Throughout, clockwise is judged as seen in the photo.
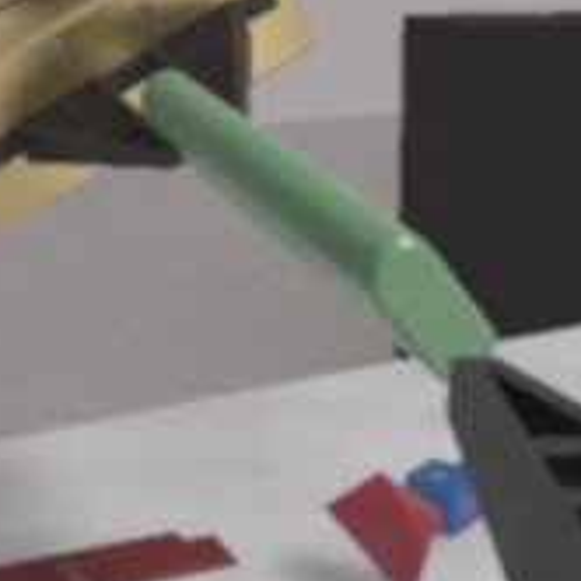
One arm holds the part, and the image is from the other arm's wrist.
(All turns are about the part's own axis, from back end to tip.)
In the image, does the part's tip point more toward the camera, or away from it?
Toward
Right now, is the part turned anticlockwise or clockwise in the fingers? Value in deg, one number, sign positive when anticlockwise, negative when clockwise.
13.5
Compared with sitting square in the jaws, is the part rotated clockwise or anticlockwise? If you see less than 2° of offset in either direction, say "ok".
Anticlockwise
